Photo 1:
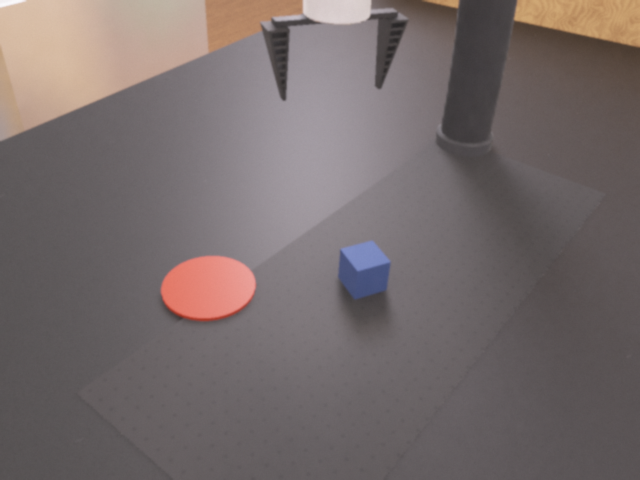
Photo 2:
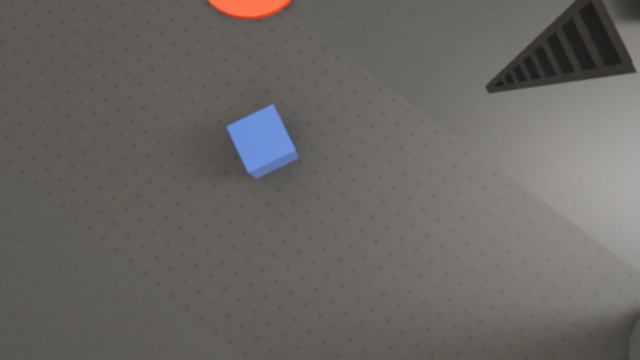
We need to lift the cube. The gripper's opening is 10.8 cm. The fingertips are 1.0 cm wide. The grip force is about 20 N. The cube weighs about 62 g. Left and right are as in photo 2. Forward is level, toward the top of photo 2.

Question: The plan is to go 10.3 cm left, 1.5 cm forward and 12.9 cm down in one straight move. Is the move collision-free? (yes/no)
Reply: yes
